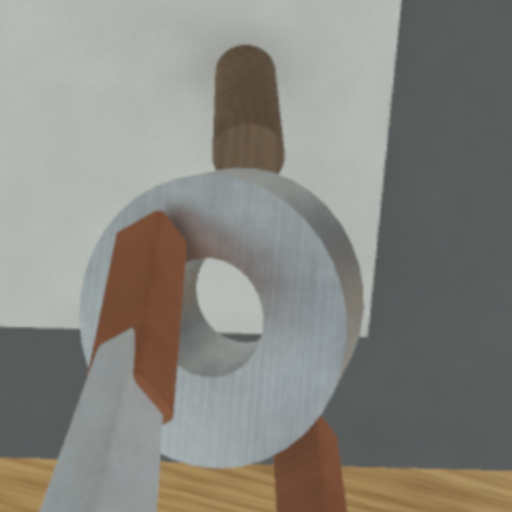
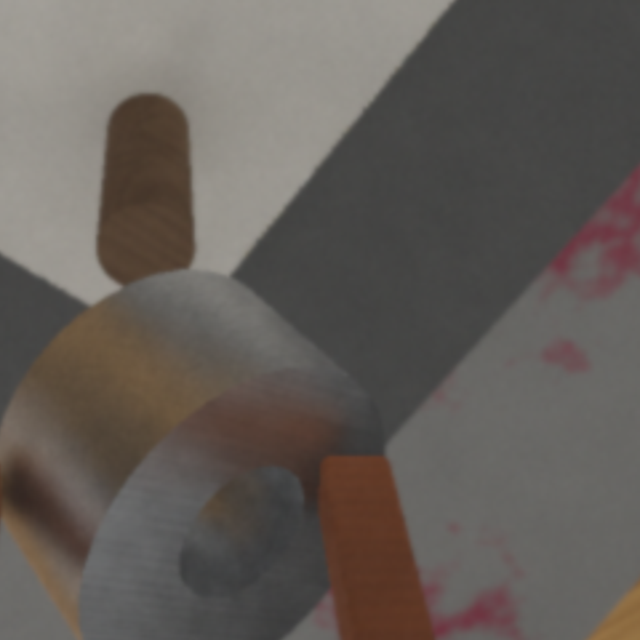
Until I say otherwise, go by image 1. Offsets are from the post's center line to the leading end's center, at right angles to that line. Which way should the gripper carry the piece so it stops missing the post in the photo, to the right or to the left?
It should carry it to the right.
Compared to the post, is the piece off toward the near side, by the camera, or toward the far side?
Toward the far side, 1 mm.
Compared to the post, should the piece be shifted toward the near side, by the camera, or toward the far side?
Toward the near side, 1 mm.
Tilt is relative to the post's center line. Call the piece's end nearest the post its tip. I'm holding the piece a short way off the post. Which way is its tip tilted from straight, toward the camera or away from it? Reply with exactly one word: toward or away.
away
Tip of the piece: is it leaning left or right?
Right.
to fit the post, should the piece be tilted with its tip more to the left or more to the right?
left
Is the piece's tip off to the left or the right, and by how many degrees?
The right, 14.0°
